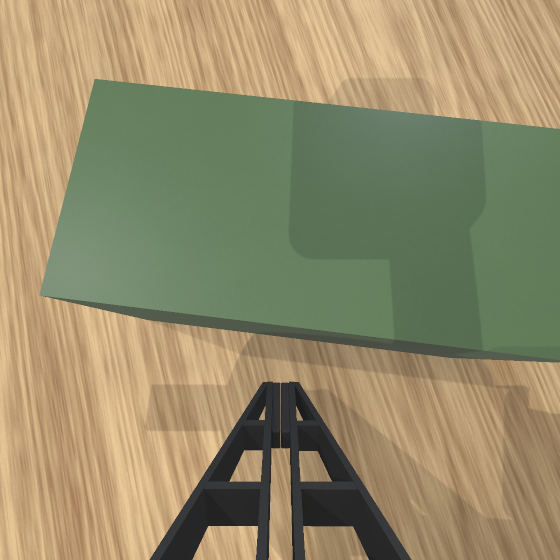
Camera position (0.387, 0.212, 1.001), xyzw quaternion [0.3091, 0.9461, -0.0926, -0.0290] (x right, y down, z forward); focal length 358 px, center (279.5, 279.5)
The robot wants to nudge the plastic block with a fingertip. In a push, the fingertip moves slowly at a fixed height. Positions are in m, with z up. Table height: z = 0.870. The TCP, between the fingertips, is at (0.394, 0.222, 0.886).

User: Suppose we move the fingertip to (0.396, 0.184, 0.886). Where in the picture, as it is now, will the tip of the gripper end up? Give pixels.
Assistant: (205, 298)

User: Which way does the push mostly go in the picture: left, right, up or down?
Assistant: up

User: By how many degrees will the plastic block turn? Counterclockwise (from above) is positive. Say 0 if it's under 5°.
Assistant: -12

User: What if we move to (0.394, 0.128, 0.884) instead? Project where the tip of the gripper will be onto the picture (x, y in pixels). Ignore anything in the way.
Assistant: (123, 166)
